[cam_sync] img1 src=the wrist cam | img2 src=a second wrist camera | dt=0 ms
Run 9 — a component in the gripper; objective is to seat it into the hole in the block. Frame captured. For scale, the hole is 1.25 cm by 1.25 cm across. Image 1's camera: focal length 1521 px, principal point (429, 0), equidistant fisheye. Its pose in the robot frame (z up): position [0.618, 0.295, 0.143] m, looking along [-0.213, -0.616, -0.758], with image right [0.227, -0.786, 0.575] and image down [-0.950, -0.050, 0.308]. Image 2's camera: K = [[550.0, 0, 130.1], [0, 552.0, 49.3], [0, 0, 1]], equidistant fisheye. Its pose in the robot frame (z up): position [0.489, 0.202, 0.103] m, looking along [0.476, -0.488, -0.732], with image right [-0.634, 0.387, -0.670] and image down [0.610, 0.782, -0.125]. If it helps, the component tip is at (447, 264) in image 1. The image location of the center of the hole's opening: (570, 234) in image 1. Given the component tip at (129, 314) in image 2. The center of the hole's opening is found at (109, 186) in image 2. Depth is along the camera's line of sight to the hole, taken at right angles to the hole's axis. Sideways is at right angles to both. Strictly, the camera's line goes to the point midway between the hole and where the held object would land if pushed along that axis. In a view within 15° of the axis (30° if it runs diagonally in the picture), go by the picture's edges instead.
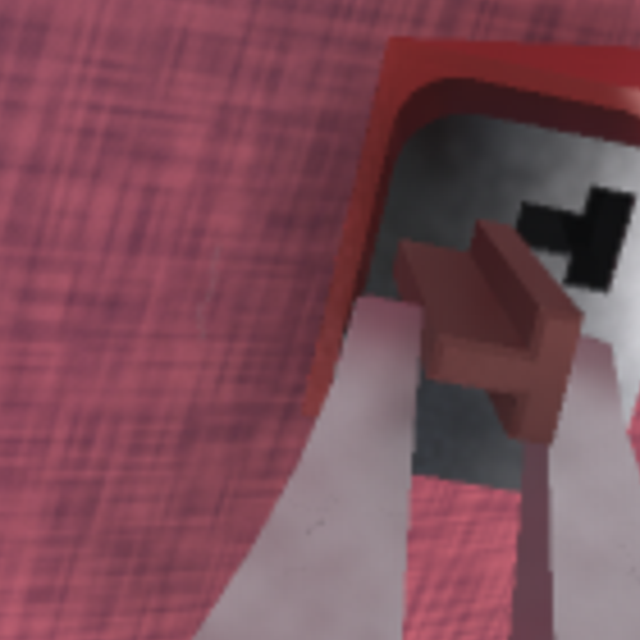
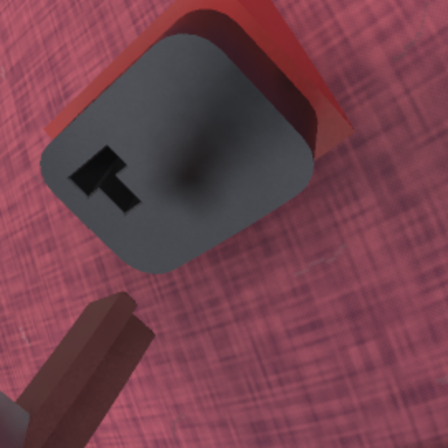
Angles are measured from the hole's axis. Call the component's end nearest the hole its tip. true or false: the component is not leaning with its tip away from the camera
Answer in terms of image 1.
false

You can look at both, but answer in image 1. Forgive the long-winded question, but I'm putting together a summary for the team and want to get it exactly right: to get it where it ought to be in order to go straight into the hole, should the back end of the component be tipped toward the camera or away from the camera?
Away

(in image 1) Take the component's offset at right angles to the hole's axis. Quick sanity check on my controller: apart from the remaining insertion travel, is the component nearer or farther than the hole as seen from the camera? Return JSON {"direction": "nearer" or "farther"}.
{"direction": "nearer"}

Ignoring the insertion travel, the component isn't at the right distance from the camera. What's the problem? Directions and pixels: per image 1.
It's too close to the camera.

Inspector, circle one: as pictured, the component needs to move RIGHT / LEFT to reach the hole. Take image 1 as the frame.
Right

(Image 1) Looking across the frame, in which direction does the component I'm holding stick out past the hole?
To the left.

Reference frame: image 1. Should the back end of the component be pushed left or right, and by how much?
Left, 5°
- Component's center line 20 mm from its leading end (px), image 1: (469, 307)
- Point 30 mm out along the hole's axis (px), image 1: (608, 346)
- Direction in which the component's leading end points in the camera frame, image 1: [-0.09, -0.03, 1.00]
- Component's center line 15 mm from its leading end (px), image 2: (84, 381)
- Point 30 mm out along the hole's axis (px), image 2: (36, 288)
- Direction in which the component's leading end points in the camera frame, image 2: [0.47, -0.45, 0.76]
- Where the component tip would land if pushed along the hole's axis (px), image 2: (163, 245)
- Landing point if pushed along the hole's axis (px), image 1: (438, 198)
